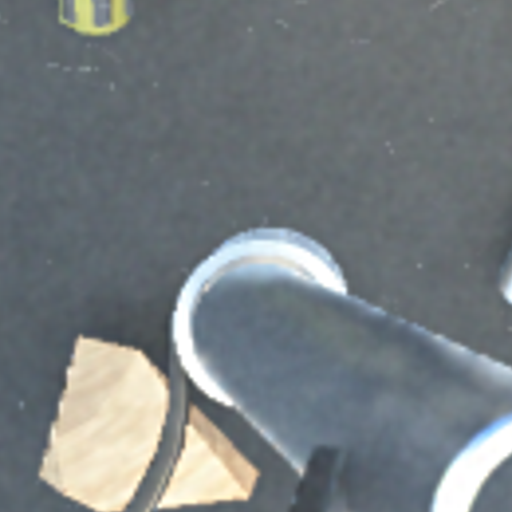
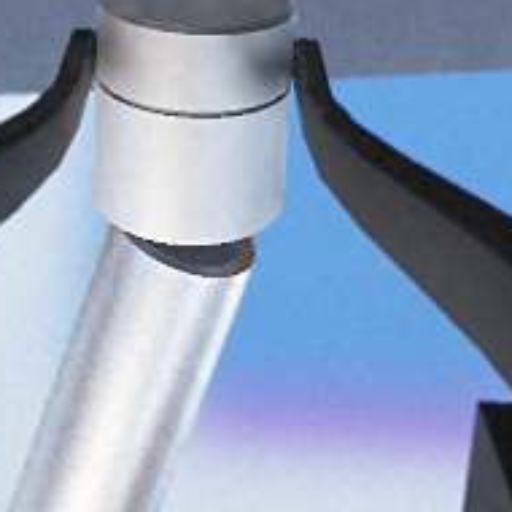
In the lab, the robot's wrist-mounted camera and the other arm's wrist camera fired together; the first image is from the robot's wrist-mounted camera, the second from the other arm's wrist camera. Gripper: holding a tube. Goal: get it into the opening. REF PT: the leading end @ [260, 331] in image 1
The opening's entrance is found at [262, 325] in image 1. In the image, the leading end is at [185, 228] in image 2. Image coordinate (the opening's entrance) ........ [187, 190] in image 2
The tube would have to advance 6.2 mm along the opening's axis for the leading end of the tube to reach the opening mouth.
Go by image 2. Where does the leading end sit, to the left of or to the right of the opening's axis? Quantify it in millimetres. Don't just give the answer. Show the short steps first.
Leading end at [185, 228], opening at [187, 190]
Gap along the axis ≈ 6.2 mm
Pushed straight in, it lands at [187, 190]
Its miss has a component of 0.2 px to the left
Scale that way ≈ 6.63 px/mm
Offset = 0.2 / 6.63 = 0.0 mm
Answer: 0.0 mm

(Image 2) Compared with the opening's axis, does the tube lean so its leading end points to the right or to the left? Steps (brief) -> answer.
Leading end at [185, 228]
30 mm back along its center line: [123, 396]
If it were straight, that would be at [176, 403]
The difference has a component of 52.2 px to the left
At about 6.37 px/mm, that's 52.2 / 6.37 = 8.2 mm
Its tail end leans asin(8.2 / 30) = 16° that way, so its leading end points to the right
Answer: Right
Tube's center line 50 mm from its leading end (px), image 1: [346, 390]
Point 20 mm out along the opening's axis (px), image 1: [255, 343]
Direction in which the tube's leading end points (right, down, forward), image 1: [-0.41, -0.06, 0.91]
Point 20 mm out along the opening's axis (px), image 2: [181, 310]
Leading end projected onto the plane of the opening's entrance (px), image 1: [262, 326]
